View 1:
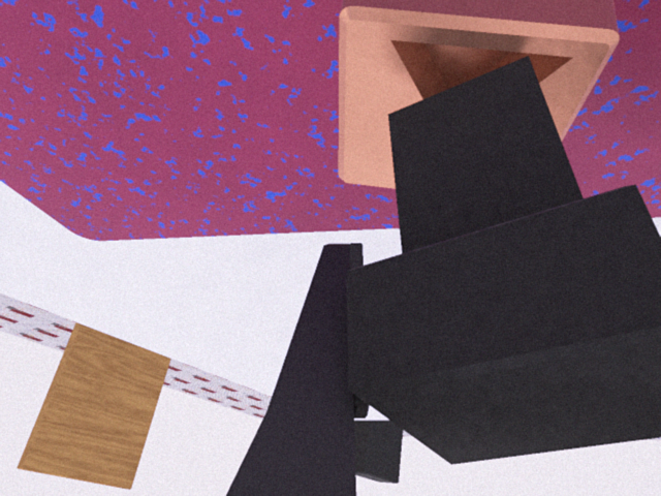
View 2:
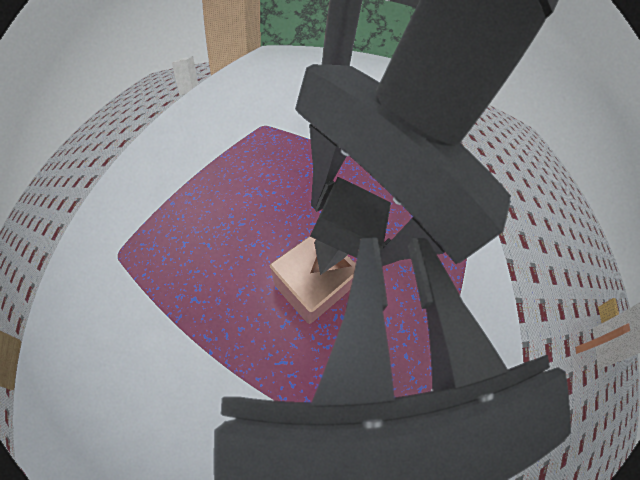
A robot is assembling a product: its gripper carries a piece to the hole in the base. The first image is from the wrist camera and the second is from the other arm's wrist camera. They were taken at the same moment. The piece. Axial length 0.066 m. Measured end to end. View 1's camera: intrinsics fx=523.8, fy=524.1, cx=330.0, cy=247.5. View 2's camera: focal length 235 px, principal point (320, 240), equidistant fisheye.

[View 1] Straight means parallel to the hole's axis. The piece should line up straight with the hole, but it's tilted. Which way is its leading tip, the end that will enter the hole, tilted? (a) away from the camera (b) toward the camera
a

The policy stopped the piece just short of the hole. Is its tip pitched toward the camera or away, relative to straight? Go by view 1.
Its tip is pitched away from the camera.
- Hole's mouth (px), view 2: (328, 258)

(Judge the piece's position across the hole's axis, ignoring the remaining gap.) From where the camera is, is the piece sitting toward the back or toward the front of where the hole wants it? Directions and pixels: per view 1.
back

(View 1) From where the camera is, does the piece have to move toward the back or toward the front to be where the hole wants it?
front
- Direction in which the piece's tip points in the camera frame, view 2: [-0.27, 0.51, 0.82]
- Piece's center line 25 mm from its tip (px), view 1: (486, 199)

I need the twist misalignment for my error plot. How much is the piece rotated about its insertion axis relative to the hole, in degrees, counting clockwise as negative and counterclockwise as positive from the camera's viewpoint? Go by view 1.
29°
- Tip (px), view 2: (326, 258)
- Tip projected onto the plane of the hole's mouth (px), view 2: (326, 261)
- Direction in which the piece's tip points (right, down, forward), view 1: [0.00, -0.80, 0.59]
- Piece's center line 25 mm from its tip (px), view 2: (336, 243)
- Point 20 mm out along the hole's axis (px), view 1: (466, 160)

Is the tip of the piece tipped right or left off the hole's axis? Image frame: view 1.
Left

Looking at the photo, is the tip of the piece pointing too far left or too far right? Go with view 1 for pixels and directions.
It's pointing too far left.
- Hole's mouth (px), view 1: (469, 87)
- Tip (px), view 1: (466, 113)
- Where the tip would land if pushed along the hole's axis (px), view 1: (467, 97)
